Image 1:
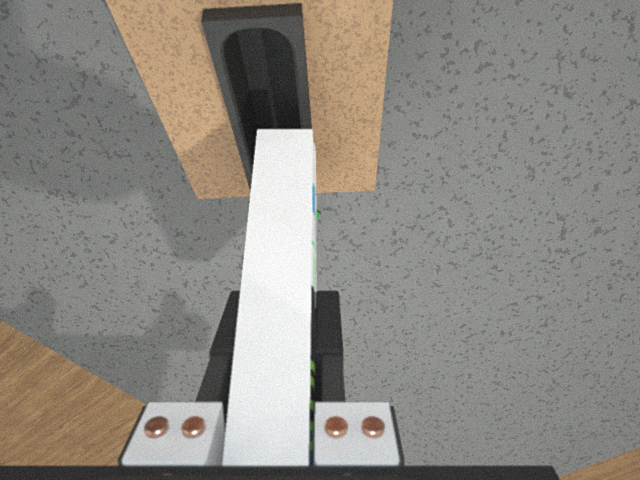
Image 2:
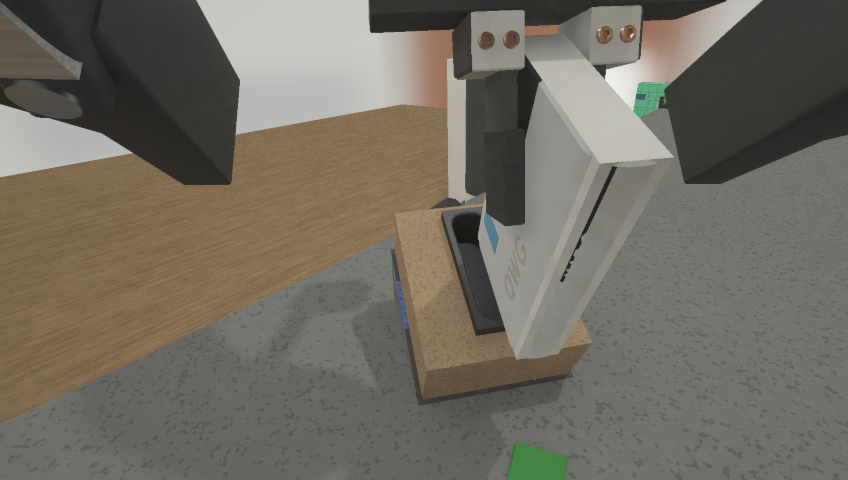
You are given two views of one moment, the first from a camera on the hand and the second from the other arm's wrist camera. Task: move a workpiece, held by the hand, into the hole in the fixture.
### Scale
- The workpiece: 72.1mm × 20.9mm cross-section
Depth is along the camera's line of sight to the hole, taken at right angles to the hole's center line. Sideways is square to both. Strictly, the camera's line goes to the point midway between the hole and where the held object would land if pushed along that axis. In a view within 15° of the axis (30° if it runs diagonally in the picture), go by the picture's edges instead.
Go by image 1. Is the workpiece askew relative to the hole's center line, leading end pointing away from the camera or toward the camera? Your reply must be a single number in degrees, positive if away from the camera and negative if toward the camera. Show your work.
If it were straight, the workpiece would be seen about 53° from end-on
It's seen about 52° from end-on
Its rear end leans 53 - 52 = 1° toward the camera, so its leading end points away from the camera
Answer: 1

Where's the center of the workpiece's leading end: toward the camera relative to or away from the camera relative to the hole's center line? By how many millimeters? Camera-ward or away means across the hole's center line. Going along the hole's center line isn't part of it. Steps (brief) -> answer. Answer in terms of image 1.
Image 1: leading end at (290, 195), hole at (270, 120)
Image 2: leading end at (513, 289), hole at (483, 260)
Let g be the gap along the axis, d the offset away from image 1's camera, and s the offset to the right in image 1
s ≈ 8.5 mm
In image 1 it looks 28.8 mm out along the axis: 0.7 g + 0.71 d - 0.02 s = 28.8
In image 2 it looks -10.1 mm out along the axis: 0.62 g - 0.73 d + 0.27 s = -10.1
Solving: g = 13.0 mm, d = 28.0 mm
Answer: Away, 28.0 mm

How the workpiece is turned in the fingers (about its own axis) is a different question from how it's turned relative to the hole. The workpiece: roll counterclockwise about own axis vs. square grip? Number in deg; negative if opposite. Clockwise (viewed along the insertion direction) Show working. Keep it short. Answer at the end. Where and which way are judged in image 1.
Across its leading end, its midline runs from (267, 195) to (313, 195)
Square in the fingers, that would run from (267, 195) to (313, 195)
So it's rolled about 0°
Answer: 0

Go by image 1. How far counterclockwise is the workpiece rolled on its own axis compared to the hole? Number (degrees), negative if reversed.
-3
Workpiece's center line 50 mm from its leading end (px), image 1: (285, 308)
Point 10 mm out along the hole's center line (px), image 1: (269, 141)
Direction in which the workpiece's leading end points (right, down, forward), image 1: [0.00, -0.84, 0.54]
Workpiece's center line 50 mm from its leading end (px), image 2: (536, 217)
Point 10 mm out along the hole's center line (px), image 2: (486, 248)
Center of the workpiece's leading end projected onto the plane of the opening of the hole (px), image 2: (508, 303)
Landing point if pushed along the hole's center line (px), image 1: (290, 170)

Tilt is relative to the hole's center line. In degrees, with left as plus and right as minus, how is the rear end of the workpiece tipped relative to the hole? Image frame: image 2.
+2°

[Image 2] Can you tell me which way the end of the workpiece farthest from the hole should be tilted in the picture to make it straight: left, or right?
Right
